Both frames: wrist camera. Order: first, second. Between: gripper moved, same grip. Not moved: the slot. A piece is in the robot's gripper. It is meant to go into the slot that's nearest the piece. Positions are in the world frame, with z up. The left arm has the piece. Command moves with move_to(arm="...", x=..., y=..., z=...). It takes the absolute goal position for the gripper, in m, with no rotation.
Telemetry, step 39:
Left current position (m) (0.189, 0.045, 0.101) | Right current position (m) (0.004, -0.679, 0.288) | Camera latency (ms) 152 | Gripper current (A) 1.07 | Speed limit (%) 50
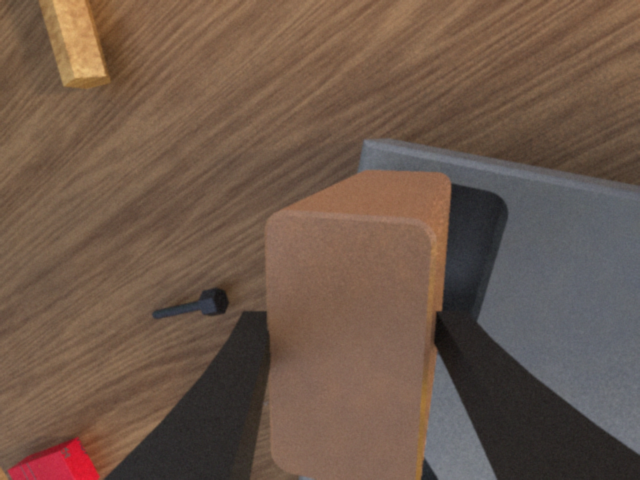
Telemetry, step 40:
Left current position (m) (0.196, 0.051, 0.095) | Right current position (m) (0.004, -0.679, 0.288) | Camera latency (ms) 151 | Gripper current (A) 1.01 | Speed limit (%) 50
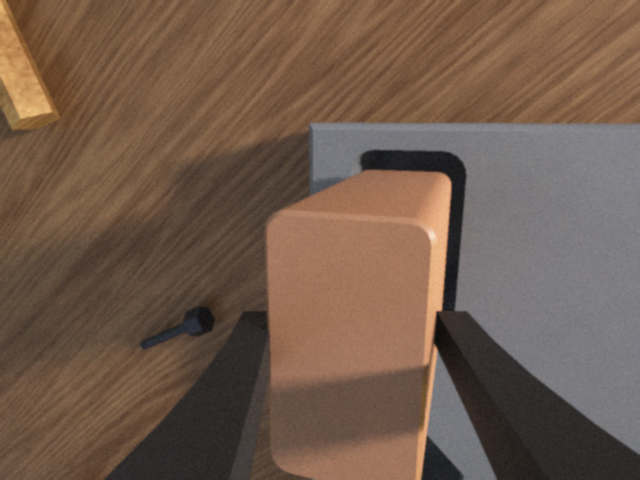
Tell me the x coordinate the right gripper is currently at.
0.004
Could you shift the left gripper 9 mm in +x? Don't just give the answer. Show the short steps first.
Now at (0.196, 0.051, 0.095)
Move by (0.009, 0.000, 0.000)
x: 0.196 + 0.009 = 0.205
y: 0.051 + 0.000 = 0.051
z: 0.095 + 0.000 = 0.095
=> move_to(arm="left", x=0.205, y=0.051, z=0.095)
